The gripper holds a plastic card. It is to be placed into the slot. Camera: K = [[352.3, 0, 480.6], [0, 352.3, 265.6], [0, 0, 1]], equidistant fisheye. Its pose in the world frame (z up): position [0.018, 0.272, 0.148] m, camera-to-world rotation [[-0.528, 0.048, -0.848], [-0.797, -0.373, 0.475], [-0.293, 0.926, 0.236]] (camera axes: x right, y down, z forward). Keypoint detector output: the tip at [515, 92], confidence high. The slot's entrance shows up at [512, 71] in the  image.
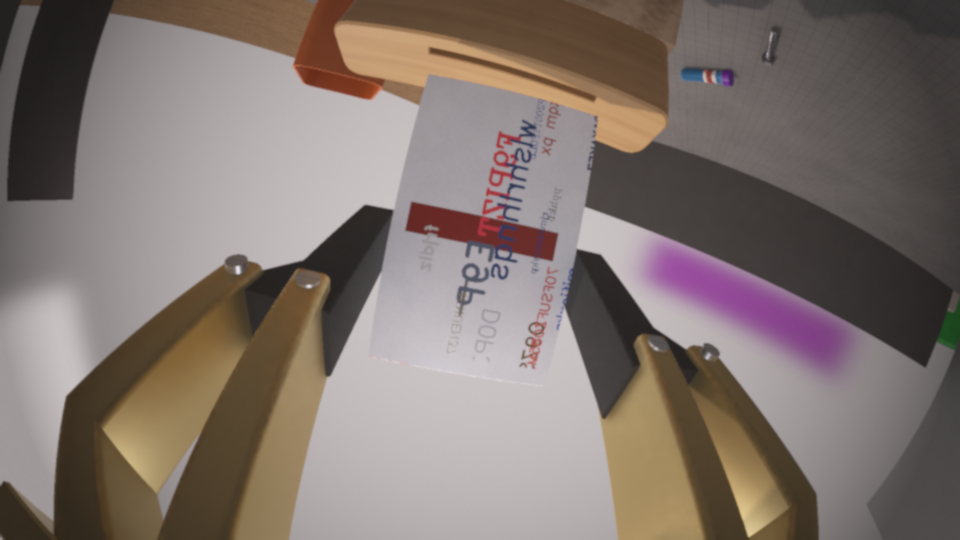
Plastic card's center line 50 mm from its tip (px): [482, 253]
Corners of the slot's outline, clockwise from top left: [428, 47], [597, 97], [594, 102], [429, 53]
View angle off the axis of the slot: 47 degrees
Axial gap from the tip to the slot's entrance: 9 mm
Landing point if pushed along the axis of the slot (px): [522, 73]
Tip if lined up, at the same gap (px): [505, 90]
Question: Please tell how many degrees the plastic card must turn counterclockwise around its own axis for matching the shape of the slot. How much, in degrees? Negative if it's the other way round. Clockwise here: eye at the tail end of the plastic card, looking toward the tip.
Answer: +4
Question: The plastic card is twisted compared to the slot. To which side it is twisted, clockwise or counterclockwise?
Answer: Clockwise
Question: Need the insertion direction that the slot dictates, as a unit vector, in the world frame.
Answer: [-0.36, 0.22, -0.91]
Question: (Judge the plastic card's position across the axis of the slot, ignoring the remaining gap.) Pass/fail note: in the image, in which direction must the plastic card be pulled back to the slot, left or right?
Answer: Left
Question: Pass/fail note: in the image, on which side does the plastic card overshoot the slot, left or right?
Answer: Right
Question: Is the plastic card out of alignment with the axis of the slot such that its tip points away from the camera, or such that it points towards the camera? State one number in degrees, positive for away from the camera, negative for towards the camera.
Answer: -13
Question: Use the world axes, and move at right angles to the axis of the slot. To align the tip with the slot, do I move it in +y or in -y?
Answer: +y
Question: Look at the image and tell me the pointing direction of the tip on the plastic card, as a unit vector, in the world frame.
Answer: [-0.12, 0.19, -0.97]
